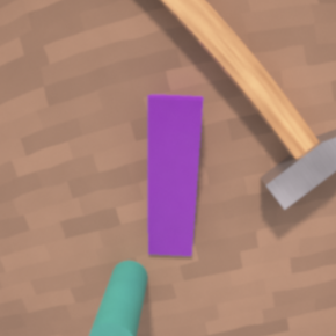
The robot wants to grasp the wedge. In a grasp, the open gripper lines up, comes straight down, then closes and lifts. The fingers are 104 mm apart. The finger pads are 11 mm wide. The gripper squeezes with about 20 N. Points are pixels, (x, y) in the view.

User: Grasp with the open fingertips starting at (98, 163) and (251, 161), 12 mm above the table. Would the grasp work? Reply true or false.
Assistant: true
